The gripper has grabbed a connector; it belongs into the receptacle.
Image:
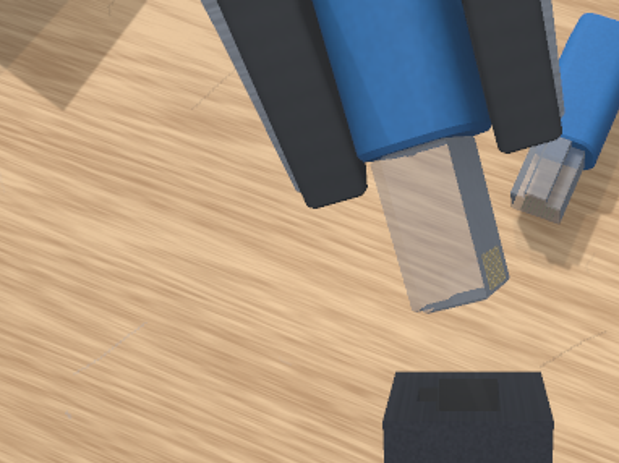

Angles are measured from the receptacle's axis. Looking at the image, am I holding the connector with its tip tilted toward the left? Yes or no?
No

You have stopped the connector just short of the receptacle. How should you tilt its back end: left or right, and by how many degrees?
Right, 15°

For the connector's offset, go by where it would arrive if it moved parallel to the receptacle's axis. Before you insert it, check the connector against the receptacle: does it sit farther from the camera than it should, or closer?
Closer

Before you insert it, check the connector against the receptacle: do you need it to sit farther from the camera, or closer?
Farther

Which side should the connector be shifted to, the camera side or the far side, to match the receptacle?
The far side, 4.2 mm.

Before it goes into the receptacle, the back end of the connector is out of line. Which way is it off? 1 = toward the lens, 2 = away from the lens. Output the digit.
2

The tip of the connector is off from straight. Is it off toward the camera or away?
toward

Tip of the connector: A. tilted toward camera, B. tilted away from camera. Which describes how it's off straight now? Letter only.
A
